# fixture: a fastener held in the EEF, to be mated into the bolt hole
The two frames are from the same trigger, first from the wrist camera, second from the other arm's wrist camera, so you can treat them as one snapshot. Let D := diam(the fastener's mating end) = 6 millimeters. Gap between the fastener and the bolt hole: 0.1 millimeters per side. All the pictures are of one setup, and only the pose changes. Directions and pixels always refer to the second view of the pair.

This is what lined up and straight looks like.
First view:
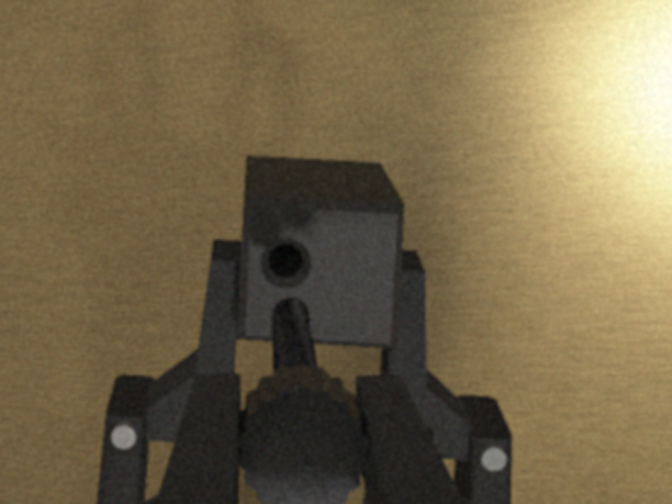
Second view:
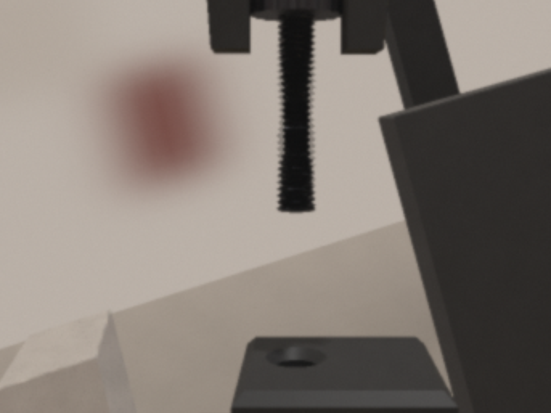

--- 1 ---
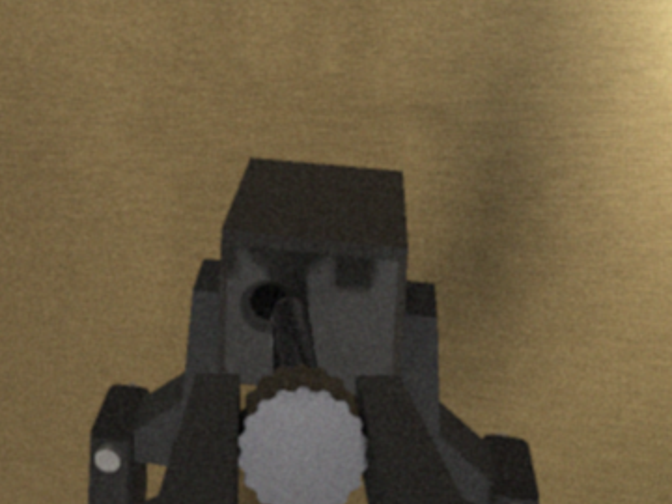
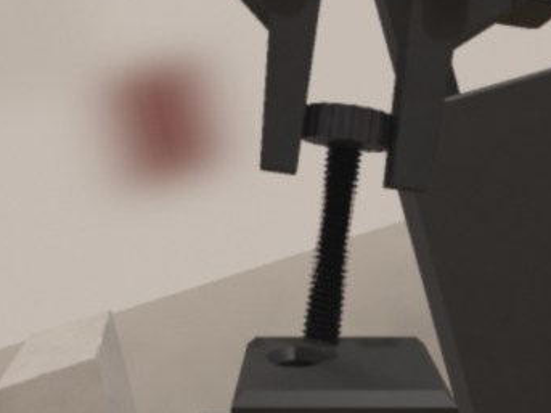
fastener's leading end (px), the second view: (320, 342)
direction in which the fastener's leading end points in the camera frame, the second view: [-0.14, 0.96, -0.24]
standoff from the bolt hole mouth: 2 mm

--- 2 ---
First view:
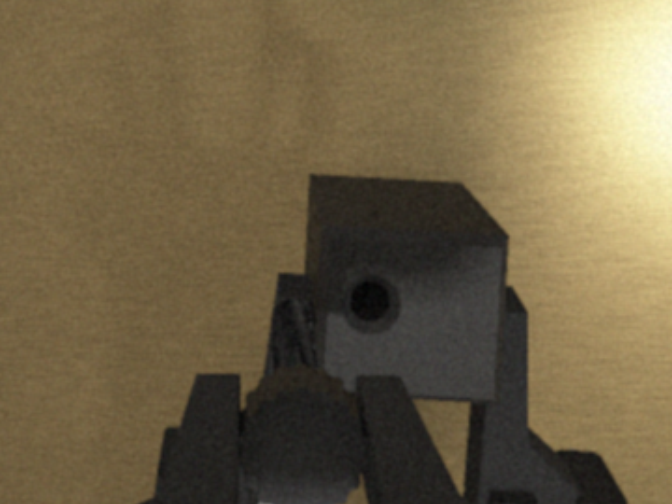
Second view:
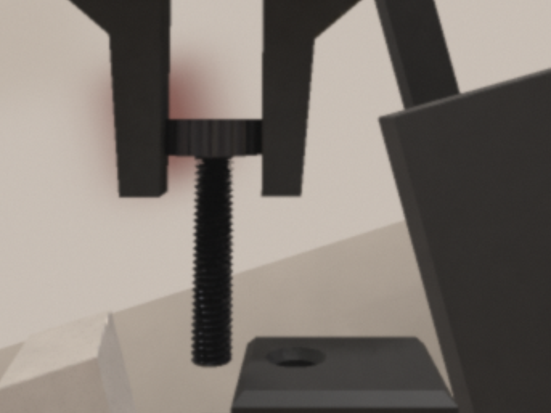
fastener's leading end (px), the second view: (211, 360)
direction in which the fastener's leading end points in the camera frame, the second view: [0.00, 1.00, -0.10]
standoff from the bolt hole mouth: 0 mm

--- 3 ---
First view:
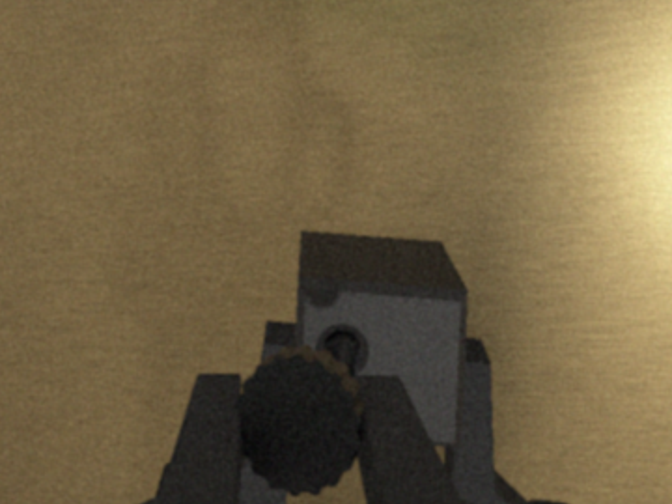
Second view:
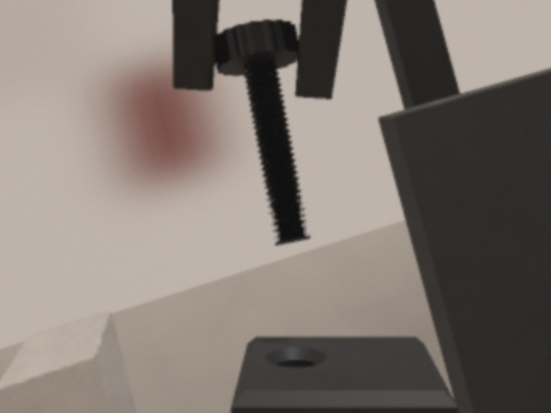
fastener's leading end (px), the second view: (292, 242)
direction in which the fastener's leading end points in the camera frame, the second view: [0.19, 0.95, -0.26]
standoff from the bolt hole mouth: 16 mm

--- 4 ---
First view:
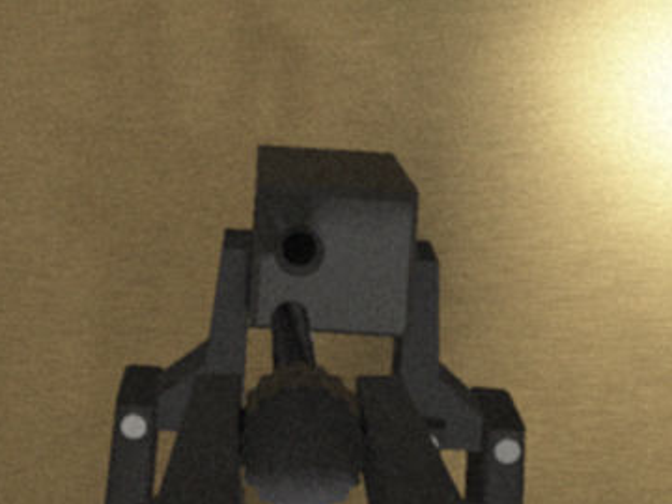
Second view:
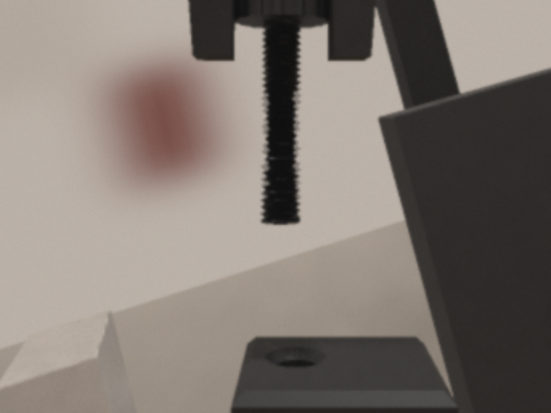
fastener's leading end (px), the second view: (280, 222)
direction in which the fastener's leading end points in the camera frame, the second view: [0.00, 0.99, -0.12]
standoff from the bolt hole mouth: 20 mm
